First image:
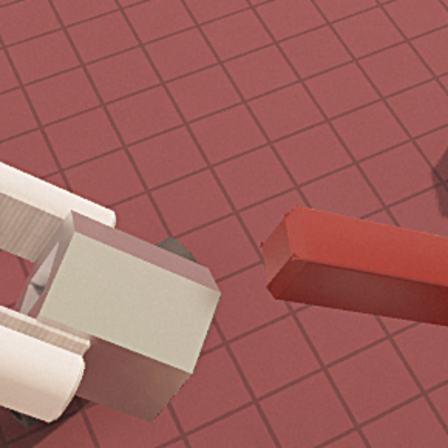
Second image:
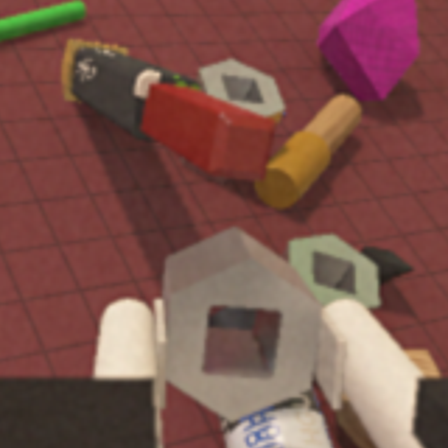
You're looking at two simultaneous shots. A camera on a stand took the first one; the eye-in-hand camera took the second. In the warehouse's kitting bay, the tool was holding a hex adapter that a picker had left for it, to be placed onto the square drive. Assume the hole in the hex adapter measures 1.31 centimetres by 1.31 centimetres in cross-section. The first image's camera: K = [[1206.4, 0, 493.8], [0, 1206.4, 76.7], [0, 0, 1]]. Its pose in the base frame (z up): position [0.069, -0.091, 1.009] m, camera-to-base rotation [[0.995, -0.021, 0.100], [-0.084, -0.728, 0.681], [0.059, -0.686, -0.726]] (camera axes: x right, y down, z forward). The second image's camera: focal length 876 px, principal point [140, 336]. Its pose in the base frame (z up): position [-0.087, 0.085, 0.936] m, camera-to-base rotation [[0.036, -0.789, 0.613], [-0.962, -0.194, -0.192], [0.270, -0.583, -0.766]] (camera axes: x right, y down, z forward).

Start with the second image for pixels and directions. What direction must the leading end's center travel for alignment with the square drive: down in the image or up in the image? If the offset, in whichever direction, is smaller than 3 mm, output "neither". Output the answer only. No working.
up
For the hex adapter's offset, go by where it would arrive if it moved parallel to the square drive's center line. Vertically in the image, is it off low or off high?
Low
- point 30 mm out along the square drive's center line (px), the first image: [115, 220]
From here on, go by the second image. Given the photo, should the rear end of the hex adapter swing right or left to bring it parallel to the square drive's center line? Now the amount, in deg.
right, 15°
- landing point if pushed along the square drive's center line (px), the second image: [220, 292]
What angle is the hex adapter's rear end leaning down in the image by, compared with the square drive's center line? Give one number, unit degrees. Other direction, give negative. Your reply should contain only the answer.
-5
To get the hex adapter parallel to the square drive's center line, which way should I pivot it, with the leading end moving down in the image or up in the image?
up
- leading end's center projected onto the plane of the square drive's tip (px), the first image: [200, 345]
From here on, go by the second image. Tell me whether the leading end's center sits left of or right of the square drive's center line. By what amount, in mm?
left, 4.4 mm
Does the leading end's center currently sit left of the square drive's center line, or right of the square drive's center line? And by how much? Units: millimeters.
left, 4.4 mm
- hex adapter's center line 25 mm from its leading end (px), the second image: [239, 335]
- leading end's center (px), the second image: [226, 298]
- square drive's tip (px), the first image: [276, 250]
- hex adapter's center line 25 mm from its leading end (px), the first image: [57, 294]
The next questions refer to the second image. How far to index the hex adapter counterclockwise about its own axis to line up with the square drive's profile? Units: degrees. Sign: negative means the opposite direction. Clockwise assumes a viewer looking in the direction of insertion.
-4
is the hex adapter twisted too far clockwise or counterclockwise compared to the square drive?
counterclockwise
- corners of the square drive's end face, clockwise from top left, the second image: [227, 119], [275, 126], [264, 177], [216, 172]
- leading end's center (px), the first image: [181, 343]
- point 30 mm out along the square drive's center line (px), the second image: [309, 181]
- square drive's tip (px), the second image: [246, 149]
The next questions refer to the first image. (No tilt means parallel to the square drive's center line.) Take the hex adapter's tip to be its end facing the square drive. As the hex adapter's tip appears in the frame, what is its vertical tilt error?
Tip tilted down
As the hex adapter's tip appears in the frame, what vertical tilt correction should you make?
Tip tilted up
